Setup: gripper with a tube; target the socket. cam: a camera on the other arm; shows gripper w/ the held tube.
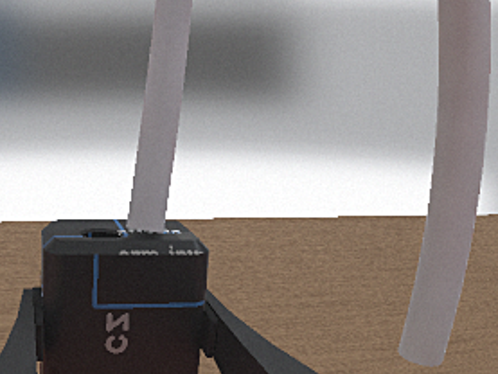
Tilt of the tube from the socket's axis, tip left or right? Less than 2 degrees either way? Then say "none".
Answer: left

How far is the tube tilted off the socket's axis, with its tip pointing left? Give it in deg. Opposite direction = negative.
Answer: 6.7

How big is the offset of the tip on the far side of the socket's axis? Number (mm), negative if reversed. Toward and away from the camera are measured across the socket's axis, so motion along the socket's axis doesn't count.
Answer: 0

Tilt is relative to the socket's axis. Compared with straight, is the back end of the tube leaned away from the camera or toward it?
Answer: Away from the camera

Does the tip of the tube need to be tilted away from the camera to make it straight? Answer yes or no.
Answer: yes

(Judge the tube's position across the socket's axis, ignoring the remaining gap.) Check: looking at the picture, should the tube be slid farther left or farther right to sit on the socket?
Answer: Farther left

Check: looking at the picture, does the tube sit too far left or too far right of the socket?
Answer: Too far right
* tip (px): (144, 230)
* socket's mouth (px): (101, 233)
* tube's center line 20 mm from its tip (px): (158, 130)
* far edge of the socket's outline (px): (102, 229)
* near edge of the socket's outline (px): (100, 237)
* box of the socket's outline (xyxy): [81, 229, 121, 237]
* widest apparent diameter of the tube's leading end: 38 px
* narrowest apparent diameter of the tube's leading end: 0 px
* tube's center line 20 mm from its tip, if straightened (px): (147, 128)
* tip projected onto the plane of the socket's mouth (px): (144, 235)
